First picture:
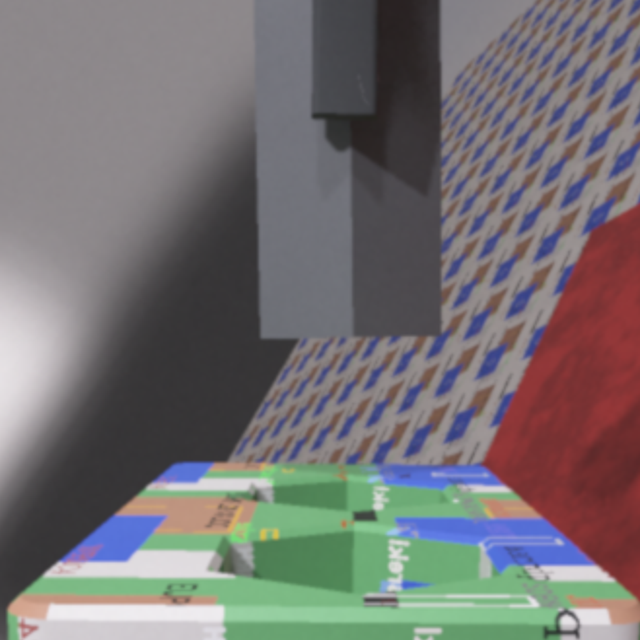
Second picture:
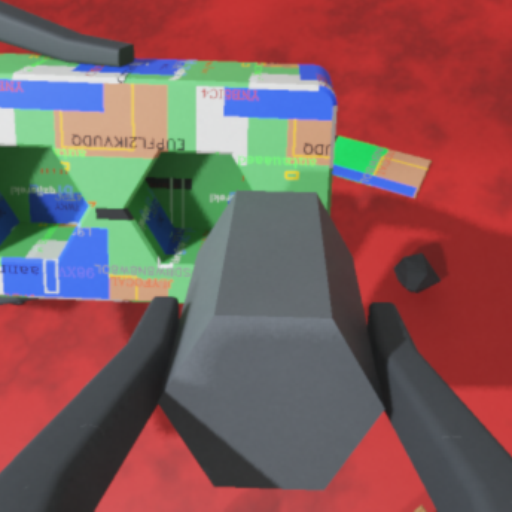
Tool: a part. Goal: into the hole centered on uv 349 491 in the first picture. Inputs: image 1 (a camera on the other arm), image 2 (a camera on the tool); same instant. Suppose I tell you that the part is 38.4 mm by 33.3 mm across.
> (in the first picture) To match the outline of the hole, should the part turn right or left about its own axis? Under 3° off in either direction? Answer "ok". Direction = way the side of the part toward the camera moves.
ok
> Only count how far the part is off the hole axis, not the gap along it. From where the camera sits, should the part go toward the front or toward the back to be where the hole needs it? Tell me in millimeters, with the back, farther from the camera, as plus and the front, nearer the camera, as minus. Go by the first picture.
-22.5 mm
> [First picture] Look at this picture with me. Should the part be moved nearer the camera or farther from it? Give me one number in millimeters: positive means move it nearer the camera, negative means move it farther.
+22.5 mm
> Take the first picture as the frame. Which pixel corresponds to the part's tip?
(349, 337)
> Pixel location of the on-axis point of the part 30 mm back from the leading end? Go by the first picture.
(347, 178)
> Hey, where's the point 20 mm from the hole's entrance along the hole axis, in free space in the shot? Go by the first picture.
(350, 376)
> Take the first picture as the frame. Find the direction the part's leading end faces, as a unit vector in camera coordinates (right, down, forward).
[0.01, 0.99, 0.11]
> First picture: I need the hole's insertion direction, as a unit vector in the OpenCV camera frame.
[-0.01, 0.99, 0.11]
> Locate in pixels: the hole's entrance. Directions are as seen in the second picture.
(195, 211)
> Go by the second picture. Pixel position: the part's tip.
(275, 254)
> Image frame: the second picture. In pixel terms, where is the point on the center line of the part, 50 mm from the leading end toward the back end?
(272, 363)
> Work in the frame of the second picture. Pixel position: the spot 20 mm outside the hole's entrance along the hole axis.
(187, 240)
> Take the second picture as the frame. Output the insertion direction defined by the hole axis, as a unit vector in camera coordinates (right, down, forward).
[0.02, -0.30, 0.95]
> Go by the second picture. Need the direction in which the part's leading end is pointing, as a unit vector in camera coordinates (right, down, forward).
[0.02, -0.28, 0.96]
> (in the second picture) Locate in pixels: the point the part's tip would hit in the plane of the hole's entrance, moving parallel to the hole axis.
(276, 214)
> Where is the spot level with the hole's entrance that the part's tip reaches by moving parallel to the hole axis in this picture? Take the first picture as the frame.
(348, 473)
